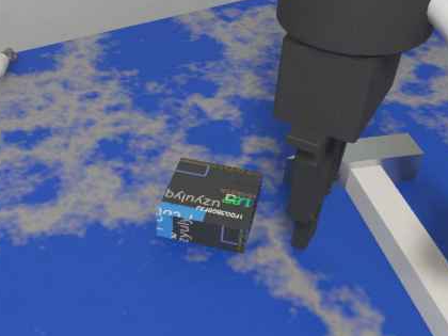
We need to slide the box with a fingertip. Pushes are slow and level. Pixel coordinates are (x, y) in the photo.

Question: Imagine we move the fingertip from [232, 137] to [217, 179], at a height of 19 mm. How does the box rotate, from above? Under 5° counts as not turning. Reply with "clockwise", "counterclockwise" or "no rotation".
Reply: no rotation

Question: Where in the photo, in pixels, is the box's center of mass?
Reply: [210, 203]
